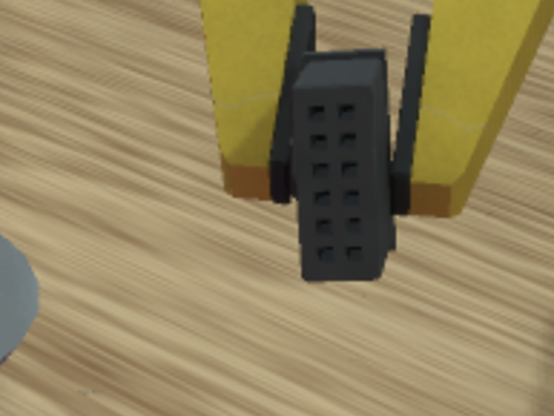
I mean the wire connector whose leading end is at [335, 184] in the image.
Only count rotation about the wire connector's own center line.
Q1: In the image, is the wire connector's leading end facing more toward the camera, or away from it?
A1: toward
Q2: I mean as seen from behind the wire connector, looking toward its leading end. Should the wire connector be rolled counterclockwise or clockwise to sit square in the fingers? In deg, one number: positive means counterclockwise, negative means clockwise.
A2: 8
